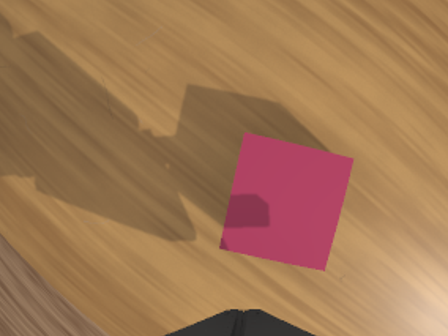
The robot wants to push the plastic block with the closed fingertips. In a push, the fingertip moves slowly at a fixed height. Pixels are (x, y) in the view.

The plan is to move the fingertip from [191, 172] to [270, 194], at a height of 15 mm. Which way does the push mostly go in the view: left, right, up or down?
right

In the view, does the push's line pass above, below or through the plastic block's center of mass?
Through it

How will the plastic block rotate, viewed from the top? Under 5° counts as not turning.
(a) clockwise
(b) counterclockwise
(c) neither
c
